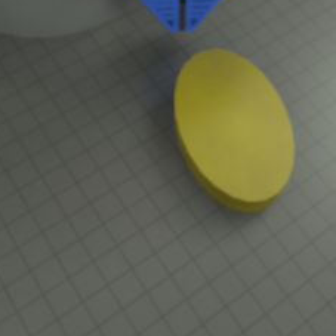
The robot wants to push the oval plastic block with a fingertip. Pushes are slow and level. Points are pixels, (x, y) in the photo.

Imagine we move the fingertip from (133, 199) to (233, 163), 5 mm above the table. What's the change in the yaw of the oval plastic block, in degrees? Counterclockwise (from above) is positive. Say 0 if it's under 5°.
29
